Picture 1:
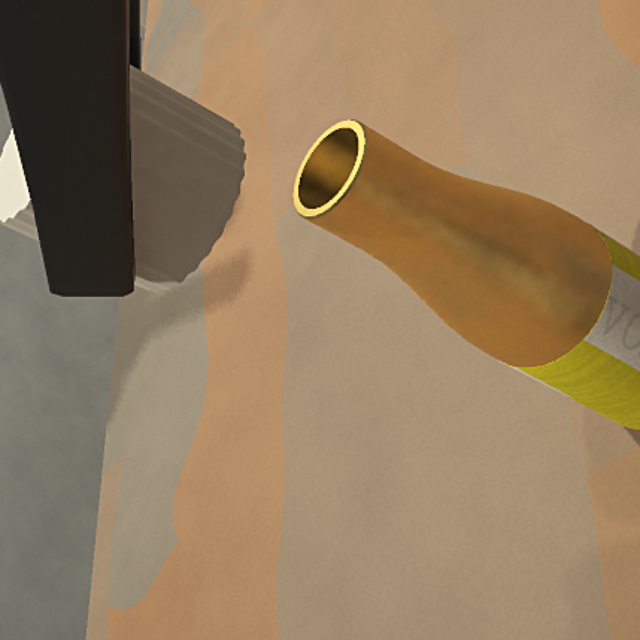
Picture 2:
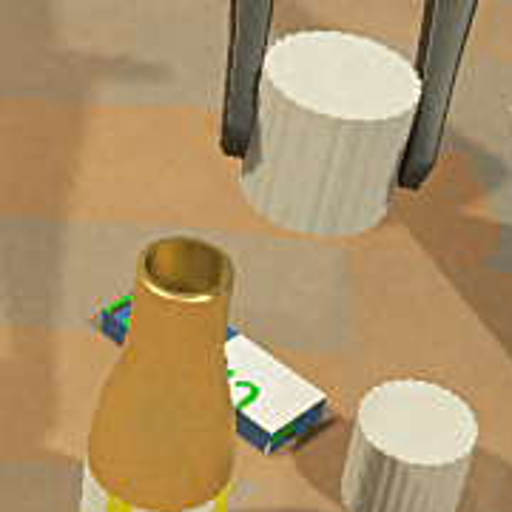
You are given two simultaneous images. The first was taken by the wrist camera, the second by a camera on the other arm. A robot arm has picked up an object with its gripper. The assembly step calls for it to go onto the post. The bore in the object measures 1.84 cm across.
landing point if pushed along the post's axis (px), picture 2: [293, 296]
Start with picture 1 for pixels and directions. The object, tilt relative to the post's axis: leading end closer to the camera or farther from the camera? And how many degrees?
4° farther
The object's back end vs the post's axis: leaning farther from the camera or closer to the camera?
closer
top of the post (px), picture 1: [327, 167]
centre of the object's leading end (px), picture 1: [186, 204]
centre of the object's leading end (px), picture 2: [313, 190]
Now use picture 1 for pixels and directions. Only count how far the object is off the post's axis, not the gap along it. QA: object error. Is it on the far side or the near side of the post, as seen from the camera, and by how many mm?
Near side, 12.5 mm
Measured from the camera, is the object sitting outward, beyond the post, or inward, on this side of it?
Inward
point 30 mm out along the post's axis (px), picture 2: [205, 121]
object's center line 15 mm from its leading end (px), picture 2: [333, 111]
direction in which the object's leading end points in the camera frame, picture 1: [0.80, 0.43, 0.42]
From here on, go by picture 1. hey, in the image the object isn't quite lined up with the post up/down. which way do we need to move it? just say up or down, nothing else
up
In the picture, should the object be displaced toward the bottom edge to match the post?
No
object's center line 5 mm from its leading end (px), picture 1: [154, 188]
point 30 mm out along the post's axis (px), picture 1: [160, 71]
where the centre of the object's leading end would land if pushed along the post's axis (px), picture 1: [319, 274]
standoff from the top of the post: 22.3 mm
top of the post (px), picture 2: [185, 266]
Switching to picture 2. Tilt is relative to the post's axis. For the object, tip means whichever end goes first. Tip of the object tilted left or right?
Left
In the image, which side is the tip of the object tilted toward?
Left
